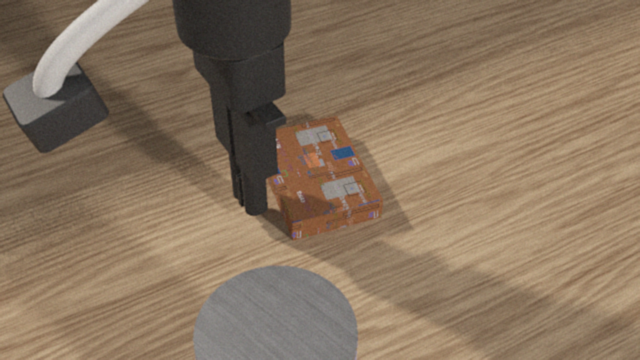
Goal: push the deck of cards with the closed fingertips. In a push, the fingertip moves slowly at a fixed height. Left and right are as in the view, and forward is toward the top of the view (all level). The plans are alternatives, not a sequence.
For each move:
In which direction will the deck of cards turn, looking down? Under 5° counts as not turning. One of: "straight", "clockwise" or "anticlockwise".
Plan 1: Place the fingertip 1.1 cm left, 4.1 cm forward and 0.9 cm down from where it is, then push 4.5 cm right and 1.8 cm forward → clockwise
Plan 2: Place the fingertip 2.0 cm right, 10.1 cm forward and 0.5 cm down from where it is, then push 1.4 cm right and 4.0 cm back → straight
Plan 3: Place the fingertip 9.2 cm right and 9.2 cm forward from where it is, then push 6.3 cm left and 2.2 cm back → anticlockwise
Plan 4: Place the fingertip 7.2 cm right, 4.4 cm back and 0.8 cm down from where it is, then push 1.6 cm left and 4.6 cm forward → straight
